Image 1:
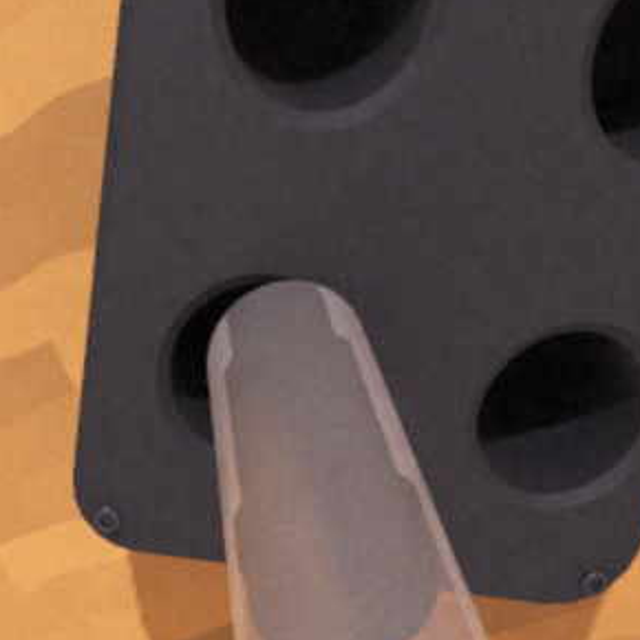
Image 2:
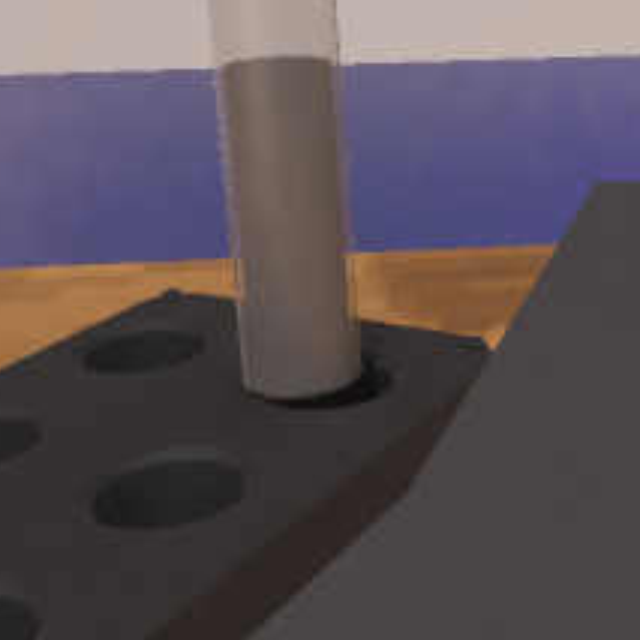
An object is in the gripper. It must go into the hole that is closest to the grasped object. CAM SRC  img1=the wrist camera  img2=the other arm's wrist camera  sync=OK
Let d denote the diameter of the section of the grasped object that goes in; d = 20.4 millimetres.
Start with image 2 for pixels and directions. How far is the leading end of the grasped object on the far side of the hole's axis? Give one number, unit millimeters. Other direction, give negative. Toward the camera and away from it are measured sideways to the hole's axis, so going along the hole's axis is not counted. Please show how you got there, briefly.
Image 2: tip at [303, 379], hole at [329, 378]
Image 1: tip at [286, 359], hole at [255, 377]
Let g be the gap along the axis, d the offset away from image 2's camera, and s the offset to the right in image 2
s ≈ -4.5 mm
In image 2 it looks 0.3 mm out along the axis: 0.92 g + 0.4 d = 0.3
In image 1 it looks -1.3 mm out along the axis: 0.34 g + 0.9 d + 0.26 s = -1.3
Solving: g = 0.5 mm, d = -0.3 mm
So: -0.3

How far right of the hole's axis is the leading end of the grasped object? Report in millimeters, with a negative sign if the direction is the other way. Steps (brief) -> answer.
Tip at [303, 379], hole at [329, 378]
Gap along the axis ≈ 0.5 mm
Pushed straight in, it lands at [303, 382]
Its miss has a component of 26.0 px left
Scale that way ≈ 5.78 px/mm
Offset = 26.0 / 5.78 = 4.5 mm
So: -4.5

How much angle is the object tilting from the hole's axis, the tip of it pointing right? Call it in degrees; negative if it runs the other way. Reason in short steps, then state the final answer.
Tip at [303, 379]
50 mm back along its center line: [280, 100]
If it were straight, that would be at [277, 103]
The difference has a component of 2.8 px right
At about 6.18 px/mm, that's 2.8 / 6.18 = 0.5 mm
Its back end leans asin(0.5 / 50) = 1° that way, so its tip points left
So: -1

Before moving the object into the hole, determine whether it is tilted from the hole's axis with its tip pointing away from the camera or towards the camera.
towards

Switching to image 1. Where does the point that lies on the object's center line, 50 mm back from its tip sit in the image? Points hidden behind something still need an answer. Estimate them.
[334, 558]

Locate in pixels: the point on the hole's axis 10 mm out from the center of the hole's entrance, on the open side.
[260, 406]

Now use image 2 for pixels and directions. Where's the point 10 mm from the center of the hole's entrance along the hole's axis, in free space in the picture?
[325, 326]

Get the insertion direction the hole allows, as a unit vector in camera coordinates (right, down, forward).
[0.01, 0.95, 0.31]

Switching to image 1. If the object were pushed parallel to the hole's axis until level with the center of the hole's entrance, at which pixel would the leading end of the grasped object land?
[285, 358]

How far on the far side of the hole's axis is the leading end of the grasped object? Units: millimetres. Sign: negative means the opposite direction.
-1.5

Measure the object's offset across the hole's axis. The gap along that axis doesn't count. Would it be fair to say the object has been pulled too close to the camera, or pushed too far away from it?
pulled
